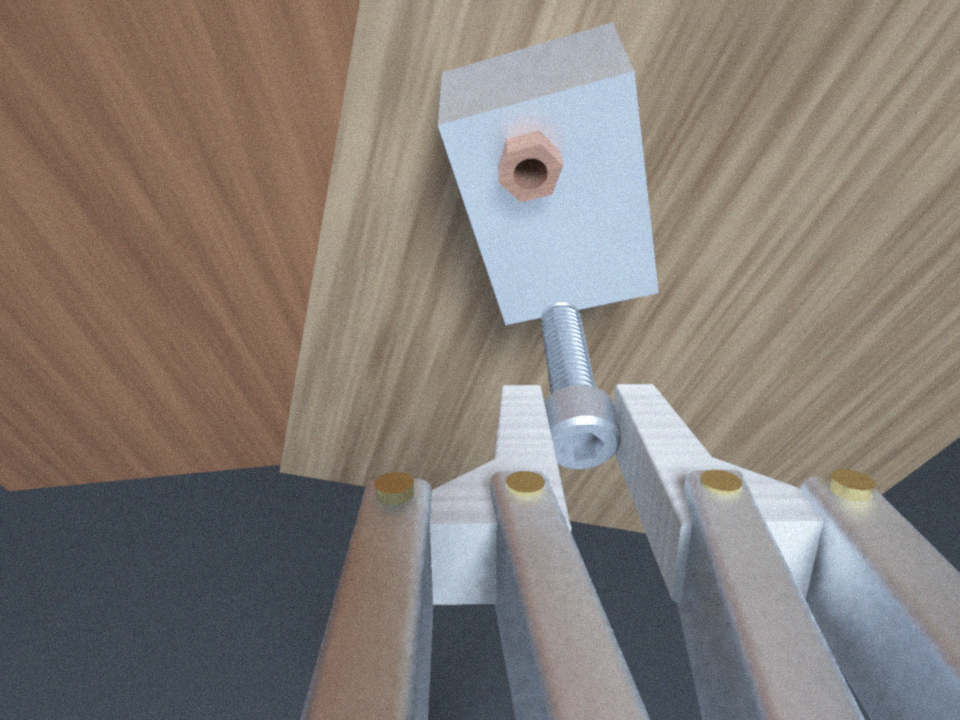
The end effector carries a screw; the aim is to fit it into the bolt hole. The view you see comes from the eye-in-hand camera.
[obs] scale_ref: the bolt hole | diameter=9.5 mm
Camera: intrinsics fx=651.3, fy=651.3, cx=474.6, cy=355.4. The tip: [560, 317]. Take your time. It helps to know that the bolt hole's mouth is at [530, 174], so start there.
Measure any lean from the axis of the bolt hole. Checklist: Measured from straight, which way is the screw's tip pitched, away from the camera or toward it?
The tip is pitched 4.3° away from the camera.

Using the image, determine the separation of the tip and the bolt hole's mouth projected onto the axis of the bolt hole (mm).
64.1 mm

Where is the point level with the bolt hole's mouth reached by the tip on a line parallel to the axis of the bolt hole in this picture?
[537, 157]

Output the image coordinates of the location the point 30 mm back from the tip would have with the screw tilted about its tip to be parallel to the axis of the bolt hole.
[577, 438]

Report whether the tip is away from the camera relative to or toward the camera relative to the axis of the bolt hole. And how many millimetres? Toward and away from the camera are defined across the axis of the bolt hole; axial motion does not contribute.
Toward, 4.6 mm

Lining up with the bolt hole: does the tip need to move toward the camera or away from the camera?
Away

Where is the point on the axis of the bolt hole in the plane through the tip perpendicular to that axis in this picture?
[550, 335]

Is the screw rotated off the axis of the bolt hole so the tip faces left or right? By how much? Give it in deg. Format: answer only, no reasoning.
Left, 1.0°

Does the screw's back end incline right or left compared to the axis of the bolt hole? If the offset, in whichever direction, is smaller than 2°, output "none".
none

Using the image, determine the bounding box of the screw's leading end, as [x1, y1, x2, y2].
[540, 301, 579, 332]

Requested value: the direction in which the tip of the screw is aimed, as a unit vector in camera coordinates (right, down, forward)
[-0.01, -0.65, 0.76]

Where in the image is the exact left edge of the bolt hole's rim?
[513, 177]

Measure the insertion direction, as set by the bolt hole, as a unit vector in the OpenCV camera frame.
[0.00, -0.71, 0.71]

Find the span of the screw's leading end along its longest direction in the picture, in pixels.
39 px

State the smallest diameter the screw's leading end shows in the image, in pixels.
30 px

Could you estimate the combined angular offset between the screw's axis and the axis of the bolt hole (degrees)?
4.4°
